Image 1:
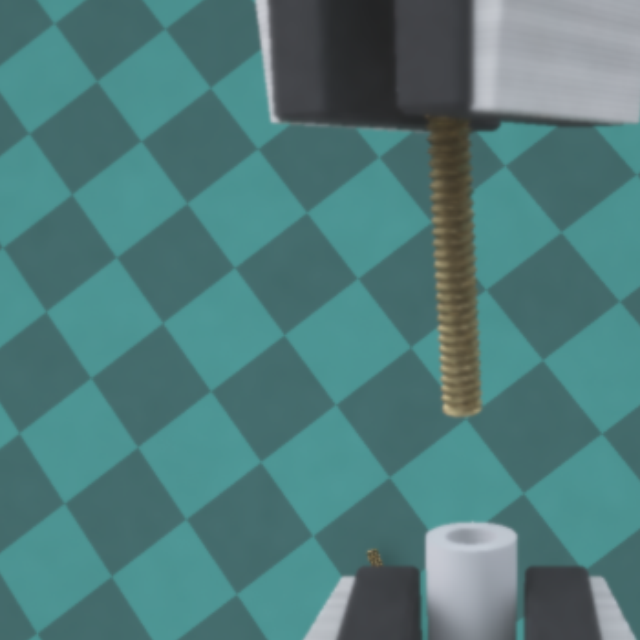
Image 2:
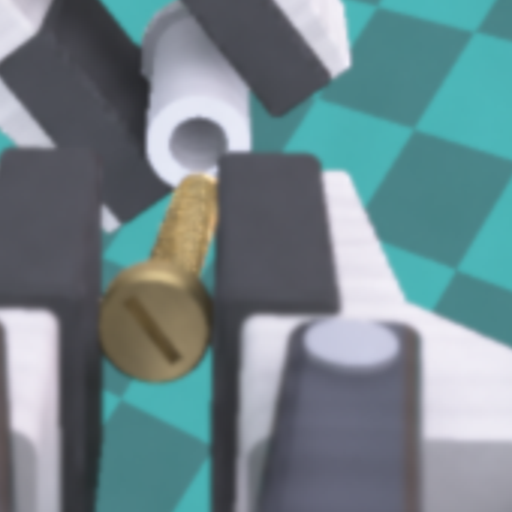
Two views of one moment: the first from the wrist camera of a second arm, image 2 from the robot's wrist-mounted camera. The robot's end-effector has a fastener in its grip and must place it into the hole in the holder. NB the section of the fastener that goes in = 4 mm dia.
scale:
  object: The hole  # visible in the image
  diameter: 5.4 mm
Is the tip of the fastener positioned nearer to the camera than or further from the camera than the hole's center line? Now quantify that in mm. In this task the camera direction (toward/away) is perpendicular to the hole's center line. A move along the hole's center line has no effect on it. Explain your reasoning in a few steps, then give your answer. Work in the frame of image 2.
Image 2: tip at (198, 194), hole at (198, 144)
Image 1: tip at (462, 410), hole at (471, 536)
Let g be the gap along the axis, d the offset away from image 2's camera, and s the offset to the right in image 2
s ≈ 0.1 mm
In image 2 it looks 4.1 mm out along the axis: 0.39 g + 0.92 d = 4.1
In image 1 it looks 12.2 mm out along the axis: 0.95 g + 0.24 d + 0.2 s = 12.2
Solving: g = 13.1 mm, d = -1.1 mm
=> Nearer, 1.1 mm

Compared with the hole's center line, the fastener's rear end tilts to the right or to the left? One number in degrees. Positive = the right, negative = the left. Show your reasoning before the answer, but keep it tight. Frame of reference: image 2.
Tip at (198, 194)
30 mm back along its center line: (157, 317)
If it were straight, that would be at (196, 387)
The difference has a component of 39.7 px to the left
At about 15.33 px/mm, that's 39.7 / 15.33 = 2.6 mm
Its rear end leans asin(2.6 / 30) = 5° that way, so its tip points to the right
=> -5

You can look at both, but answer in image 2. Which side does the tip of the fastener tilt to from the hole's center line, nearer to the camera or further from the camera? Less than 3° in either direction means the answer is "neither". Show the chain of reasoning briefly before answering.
If it were straight, the fastener would be seen about 25° from end-on
It's seen about 16° from end-on
Its rear end leans 25 - 16 = 9° nearer to the camera, so its tip points further from the camera
=> Further

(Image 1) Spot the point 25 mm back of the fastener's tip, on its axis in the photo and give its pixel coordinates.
(449, 138)

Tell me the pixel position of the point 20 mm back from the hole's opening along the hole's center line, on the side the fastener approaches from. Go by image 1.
(470, 337)

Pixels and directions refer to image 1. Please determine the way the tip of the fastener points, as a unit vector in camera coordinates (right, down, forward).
[0.03, 0.89, 0.46]

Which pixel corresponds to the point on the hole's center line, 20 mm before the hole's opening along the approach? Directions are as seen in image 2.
(197, 245)

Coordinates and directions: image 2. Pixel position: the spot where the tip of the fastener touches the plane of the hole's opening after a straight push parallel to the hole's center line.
(199, 132)

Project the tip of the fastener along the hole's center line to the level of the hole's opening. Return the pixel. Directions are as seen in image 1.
(463, 538)
